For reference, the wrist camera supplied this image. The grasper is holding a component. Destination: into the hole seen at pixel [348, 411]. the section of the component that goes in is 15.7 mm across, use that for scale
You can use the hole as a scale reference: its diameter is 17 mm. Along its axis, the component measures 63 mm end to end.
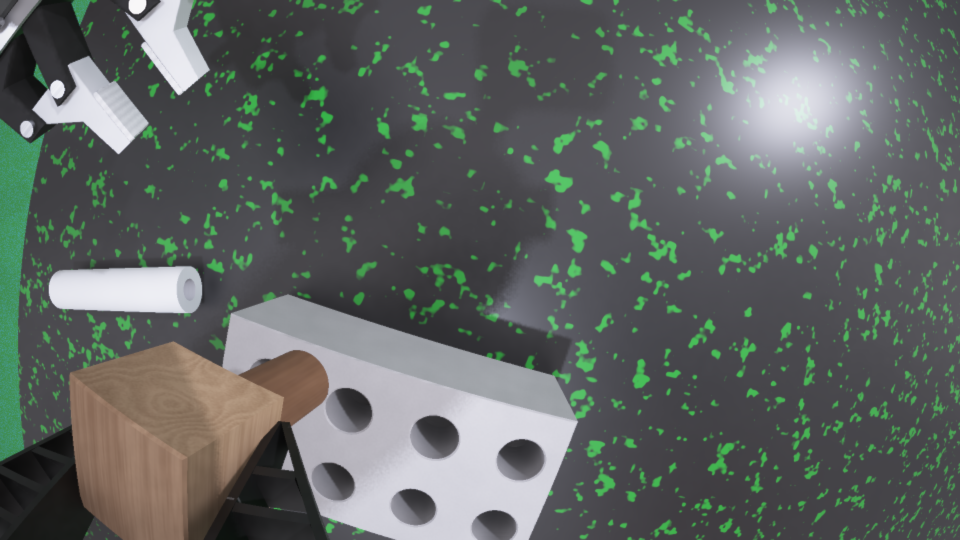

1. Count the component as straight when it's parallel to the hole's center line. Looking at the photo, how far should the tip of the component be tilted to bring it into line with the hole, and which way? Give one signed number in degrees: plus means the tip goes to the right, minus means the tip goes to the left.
-7°
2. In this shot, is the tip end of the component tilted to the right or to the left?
It's tilted to the right.
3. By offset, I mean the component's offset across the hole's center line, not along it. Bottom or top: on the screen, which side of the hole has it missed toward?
top
